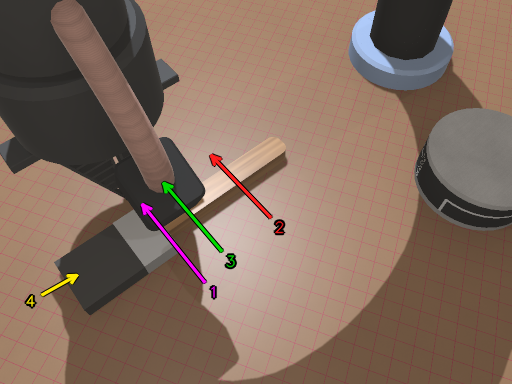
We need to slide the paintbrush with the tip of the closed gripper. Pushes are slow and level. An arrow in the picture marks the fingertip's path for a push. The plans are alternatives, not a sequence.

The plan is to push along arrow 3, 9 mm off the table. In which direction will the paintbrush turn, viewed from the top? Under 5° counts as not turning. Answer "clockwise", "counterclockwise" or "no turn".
counterclockwise

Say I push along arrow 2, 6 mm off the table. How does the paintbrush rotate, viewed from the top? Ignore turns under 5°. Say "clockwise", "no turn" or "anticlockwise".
anticlockwise
